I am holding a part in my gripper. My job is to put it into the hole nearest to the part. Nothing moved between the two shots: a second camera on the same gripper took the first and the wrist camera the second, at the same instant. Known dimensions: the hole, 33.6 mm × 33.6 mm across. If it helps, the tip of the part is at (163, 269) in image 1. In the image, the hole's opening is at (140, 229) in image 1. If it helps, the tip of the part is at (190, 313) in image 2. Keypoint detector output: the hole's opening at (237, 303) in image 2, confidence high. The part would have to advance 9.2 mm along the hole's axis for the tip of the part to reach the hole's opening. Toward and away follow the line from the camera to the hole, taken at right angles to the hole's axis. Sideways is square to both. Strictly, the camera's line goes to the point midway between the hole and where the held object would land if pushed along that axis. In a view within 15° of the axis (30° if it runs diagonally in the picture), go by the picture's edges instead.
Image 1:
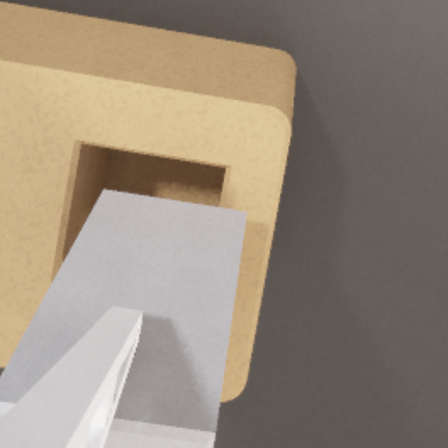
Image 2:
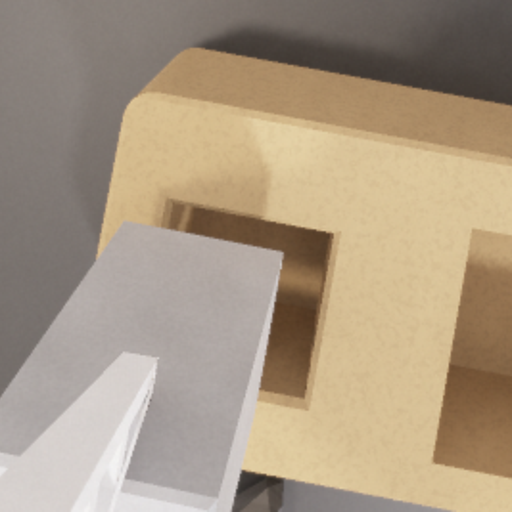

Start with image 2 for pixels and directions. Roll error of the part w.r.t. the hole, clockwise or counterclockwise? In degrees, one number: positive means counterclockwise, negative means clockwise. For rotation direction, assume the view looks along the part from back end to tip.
0

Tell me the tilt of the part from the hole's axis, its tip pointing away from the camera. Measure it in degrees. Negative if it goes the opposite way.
-2

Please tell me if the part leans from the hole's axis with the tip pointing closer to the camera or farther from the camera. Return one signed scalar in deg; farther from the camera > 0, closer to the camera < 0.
-2

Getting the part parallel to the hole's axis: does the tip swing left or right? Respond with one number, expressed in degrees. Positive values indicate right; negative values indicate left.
-1

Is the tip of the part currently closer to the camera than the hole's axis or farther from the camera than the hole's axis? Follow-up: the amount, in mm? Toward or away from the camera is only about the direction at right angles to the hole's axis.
Closer, 0.5 mm

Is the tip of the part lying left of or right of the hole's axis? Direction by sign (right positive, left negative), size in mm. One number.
-8.0

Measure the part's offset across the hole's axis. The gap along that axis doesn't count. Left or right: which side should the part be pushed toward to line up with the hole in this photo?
right

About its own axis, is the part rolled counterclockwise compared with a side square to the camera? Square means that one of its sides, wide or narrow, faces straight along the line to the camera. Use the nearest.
Yes
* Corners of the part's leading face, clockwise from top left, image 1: (108, 191), (242, 212), (219, 345), (84, 325)
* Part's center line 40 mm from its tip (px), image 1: (114, 425)
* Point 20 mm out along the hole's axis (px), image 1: (115, 289)
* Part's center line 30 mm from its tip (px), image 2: (139, 432)
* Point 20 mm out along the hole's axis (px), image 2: (217, 367)
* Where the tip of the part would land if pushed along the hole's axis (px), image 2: (201, 287)
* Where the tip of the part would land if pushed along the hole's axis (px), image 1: (172, 242)

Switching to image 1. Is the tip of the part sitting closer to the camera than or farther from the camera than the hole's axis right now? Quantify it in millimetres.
Farther, 0.3 mm
